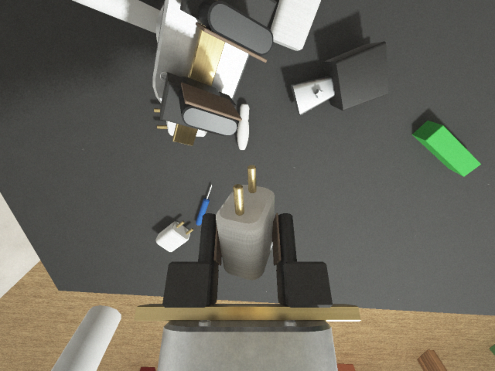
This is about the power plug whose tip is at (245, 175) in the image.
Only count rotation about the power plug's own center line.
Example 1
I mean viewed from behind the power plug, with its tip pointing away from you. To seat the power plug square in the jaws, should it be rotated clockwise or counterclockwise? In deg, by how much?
20° clockwise
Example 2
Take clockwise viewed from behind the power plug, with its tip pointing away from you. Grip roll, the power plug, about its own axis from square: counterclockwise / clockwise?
Counterclockwise
